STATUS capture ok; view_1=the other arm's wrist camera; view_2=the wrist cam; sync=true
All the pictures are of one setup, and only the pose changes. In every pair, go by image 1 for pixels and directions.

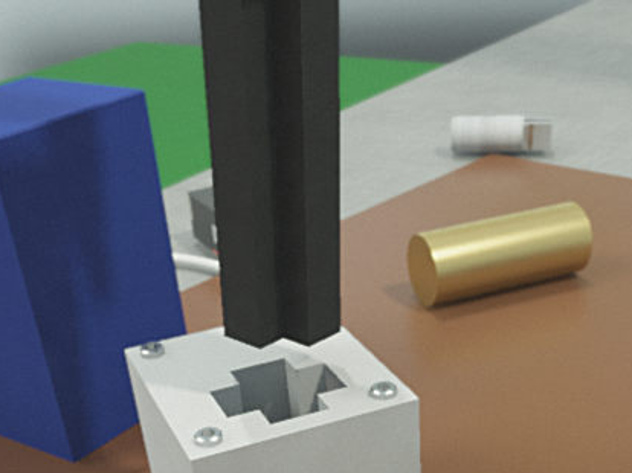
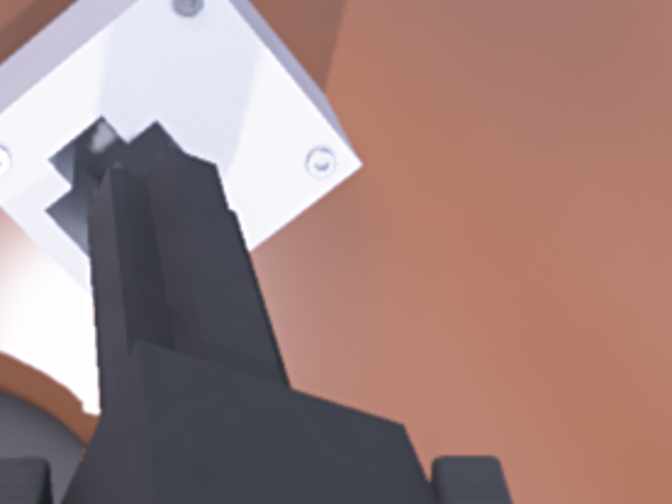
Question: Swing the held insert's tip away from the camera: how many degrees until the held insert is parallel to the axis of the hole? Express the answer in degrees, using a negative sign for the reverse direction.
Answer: 1.2

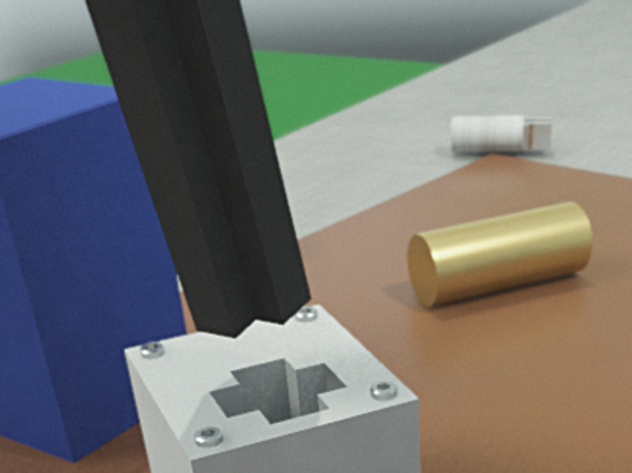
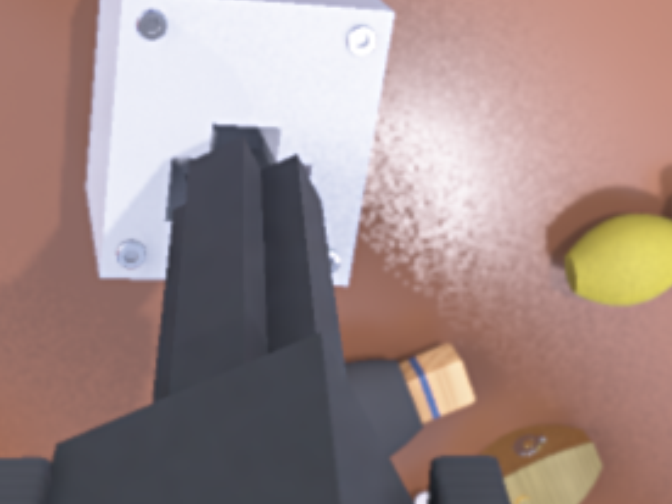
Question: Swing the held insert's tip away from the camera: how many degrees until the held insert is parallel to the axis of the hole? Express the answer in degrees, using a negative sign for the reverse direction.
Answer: -5.7

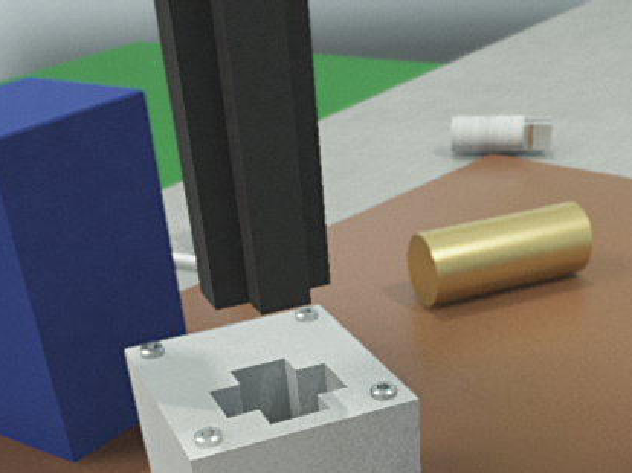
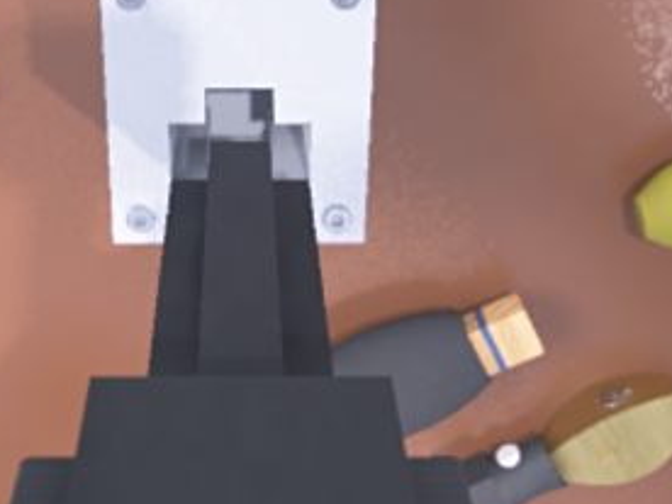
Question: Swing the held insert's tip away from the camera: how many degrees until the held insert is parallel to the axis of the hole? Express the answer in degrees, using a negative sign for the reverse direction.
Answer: 0.0

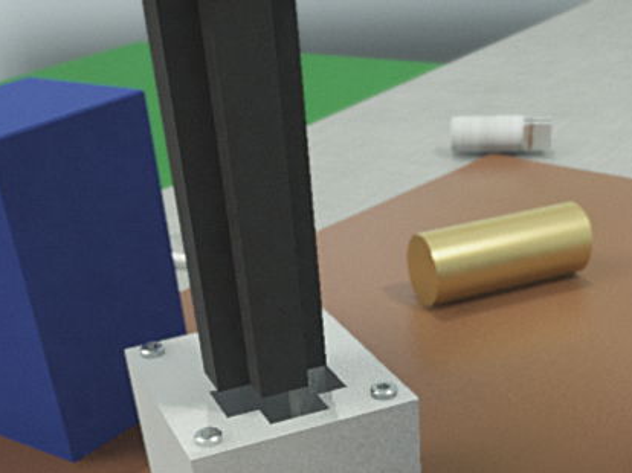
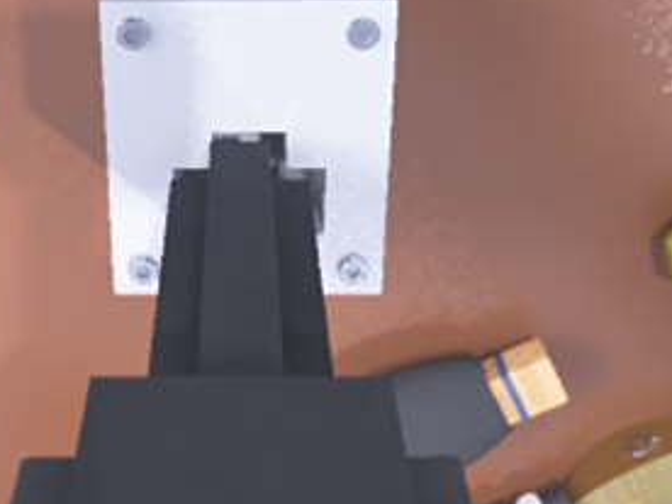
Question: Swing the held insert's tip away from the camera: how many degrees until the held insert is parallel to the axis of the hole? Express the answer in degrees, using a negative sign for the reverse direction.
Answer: 0.0

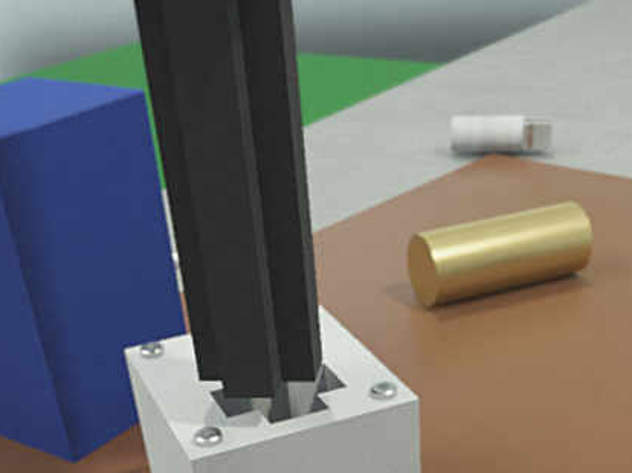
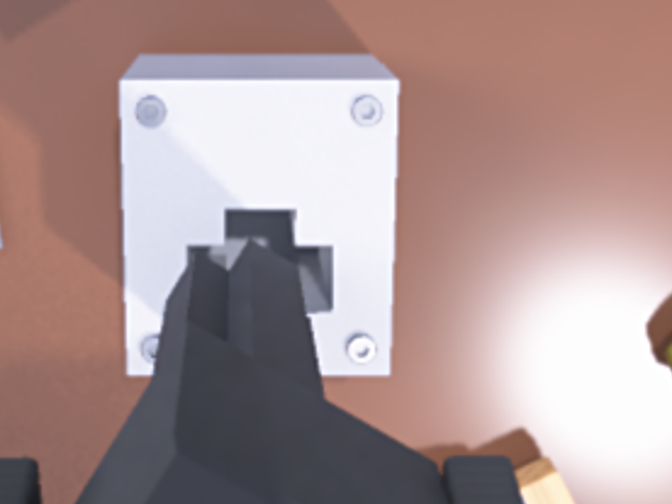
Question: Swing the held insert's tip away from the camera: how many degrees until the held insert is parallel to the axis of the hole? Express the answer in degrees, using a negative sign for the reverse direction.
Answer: 0.0

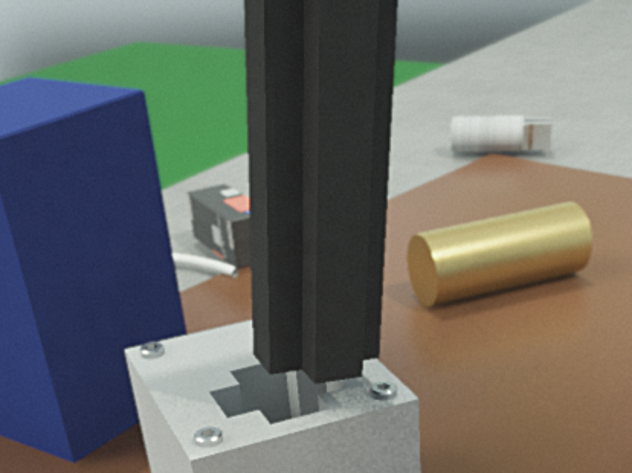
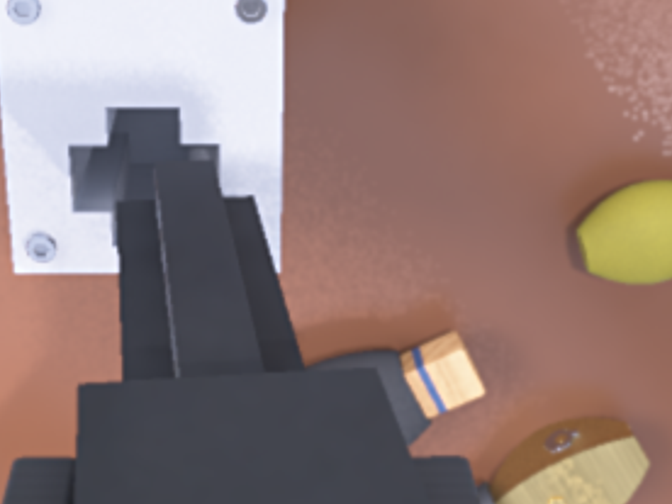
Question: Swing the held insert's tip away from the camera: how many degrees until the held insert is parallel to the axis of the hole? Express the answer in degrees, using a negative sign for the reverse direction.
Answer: 1.6
